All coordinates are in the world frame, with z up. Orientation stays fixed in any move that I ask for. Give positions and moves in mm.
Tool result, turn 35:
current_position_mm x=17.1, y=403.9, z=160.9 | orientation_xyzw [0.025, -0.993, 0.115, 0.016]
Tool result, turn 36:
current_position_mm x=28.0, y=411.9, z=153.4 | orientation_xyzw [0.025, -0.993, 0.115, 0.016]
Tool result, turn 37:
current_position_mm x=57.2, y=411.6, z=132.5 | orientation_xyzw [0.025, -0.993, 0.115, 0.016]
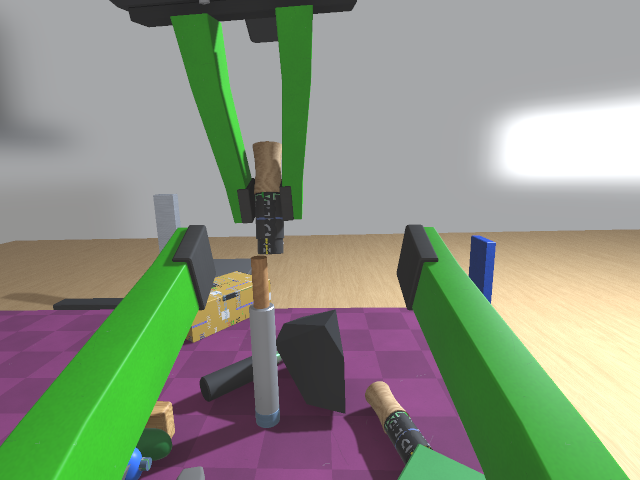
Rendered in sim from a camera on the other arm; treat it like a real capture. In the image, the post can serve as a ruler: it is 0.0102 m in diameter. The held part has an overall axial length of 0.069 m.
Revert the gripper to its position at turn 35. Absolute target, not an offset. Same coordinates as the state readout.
x=17.1, y=403.9, z=160.9

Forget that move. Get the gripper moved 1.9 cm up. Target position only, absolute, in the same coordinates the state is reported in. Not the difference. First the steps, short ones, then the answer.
Now at x=57.2, y=411.6, z=132.5
Move by x=0.0, y=0.0, z=19.0
x: 57.2 + 0.0 = 57.2
y: 411.6 + 0.0 = 411.6
z: 132.5 + 19.0 = 151.5
Answer: x=57.2, y=411.6, z=151.5
